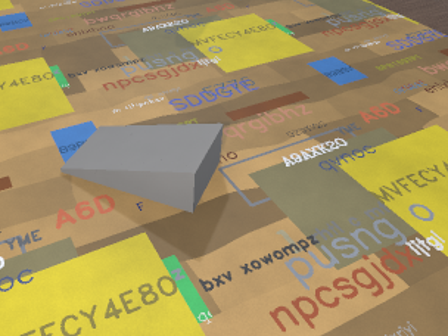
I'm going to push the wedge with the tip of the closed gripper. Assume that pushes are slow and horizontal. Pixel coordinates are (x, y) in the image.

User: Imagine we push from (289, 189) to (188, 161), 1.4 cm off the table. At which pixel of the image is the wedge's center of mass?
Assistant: (158, 159)

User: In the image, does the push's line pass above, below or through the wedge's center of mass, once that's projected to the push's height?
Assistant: Through it

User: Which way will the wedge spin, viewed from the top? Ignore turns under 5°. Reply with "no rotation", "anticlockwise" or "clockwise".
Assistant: no rotation
